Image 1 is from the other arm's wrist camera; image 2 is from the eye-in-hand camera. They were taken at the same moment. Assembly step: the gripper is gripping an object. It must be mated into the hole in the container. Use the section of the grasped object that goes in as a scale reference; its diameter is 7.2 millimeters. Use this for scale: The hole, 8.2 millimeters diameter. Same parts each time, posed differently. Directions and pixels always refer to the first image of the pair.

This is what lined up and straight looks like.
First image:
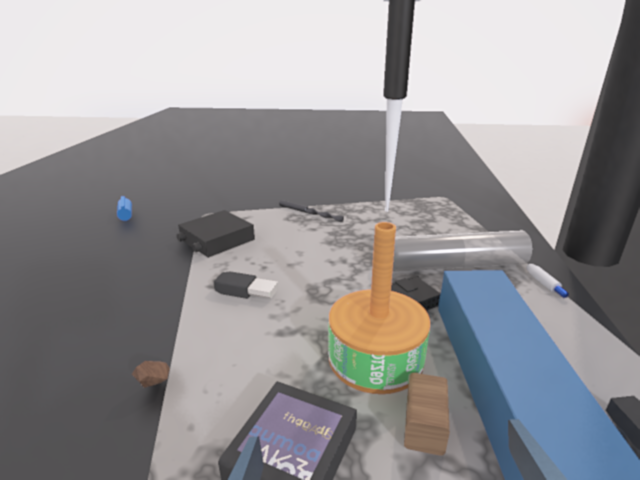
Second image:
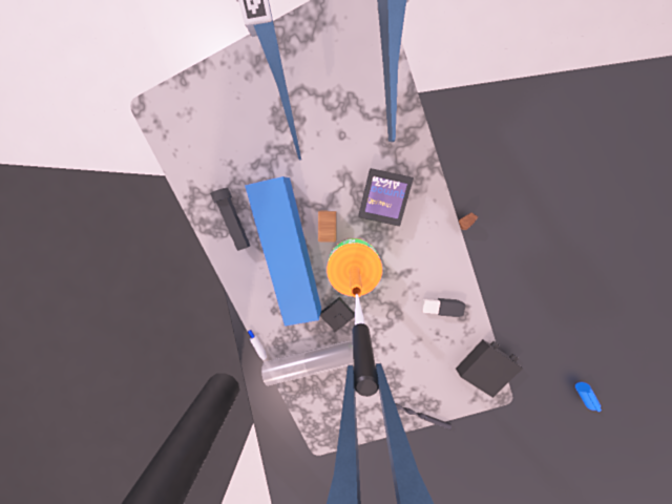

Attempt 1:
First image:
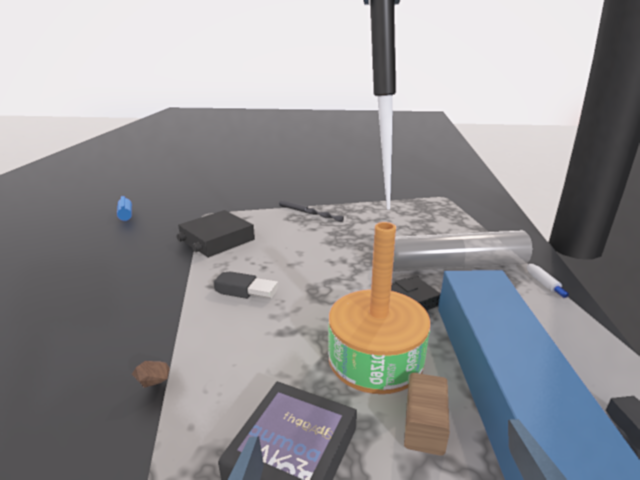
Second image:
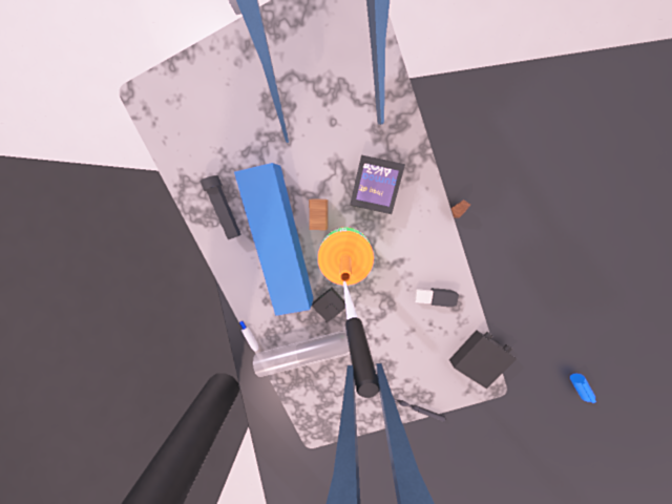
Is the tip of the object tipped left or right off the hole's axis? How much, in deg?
Right, 6°
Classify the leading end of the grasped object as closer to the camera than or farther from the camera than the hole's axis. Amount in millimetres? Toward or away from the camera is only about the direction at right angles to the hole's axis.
Farther, 1.4 mm
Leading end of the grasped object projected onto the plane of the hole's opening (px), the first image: [387, 225]

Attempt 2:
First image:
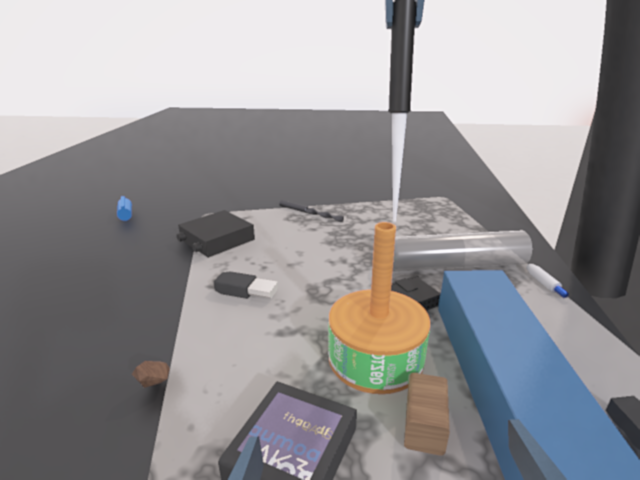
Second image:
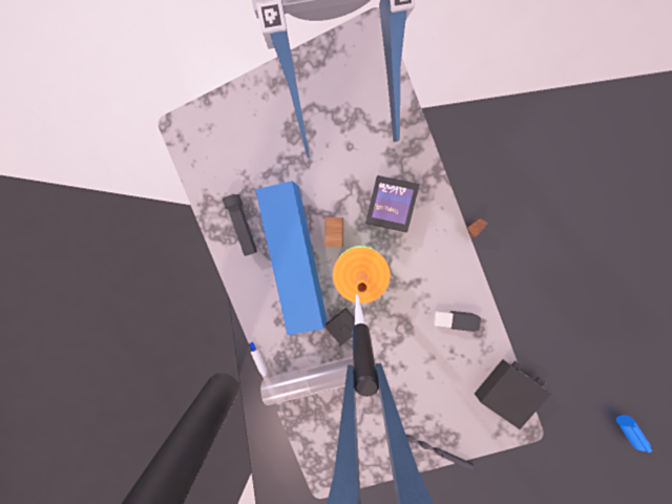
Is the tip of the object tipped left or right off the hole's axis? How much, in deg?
Right, 2°
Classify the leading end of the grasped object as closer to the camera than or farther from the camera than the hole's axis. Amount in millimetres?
Farther, 6.3 mm
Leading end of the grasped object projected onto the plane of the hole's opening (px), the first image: [394, 221]

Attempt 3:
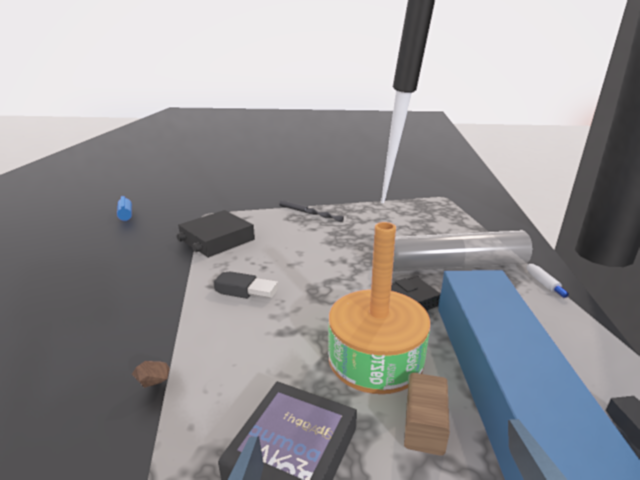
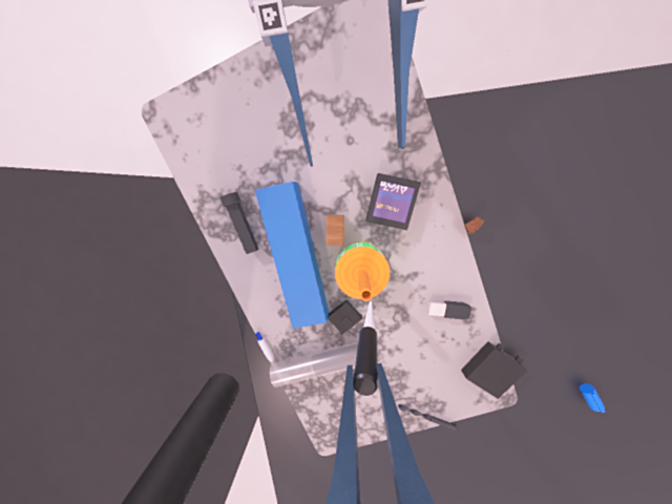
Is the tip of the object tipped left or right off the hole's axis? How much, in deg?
Left, 6°
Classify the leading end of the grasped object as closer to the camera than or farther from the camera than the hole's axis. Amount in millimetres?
Farther, 0.7 mm
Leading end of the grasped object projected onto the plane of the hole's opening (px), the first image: [381, 225]

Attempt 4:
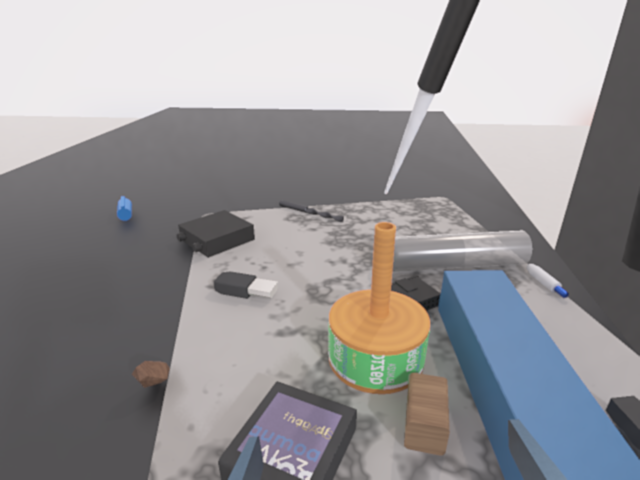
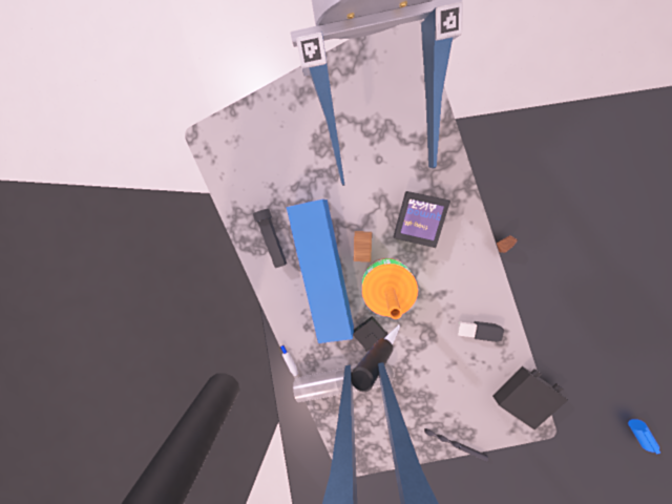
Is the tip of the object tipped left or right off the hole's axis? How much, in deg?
Left, 16°
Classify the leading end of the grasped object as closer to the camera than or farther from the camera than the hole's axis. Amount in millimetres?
Farther, 3.5 mm
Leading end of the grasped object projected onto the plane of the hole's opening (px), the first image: [383, 223]

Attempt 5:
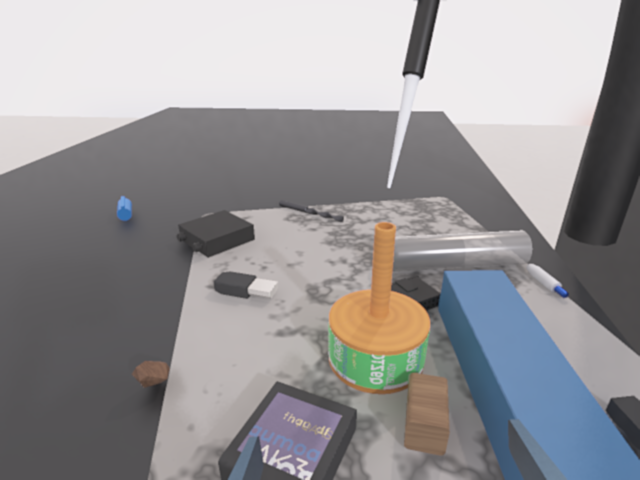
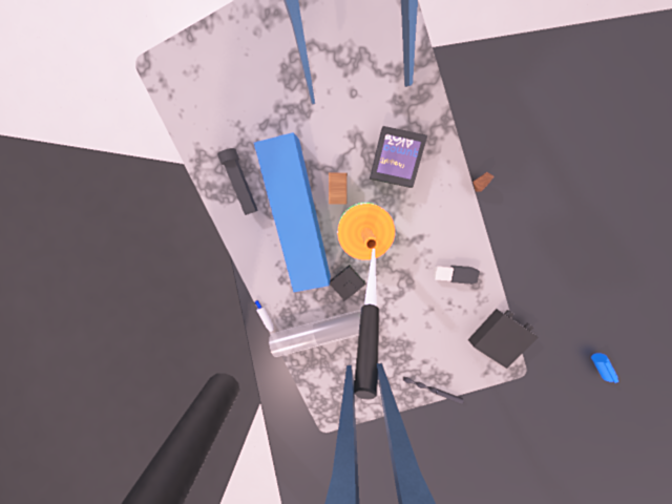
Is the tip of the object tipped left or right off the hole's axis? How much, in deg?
Left, 8°
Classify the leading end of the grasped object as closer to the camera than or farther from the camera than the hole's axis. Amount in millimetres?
Closer, 0.3 mm
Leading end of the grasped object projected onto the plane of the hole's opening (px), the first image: [385, 226]
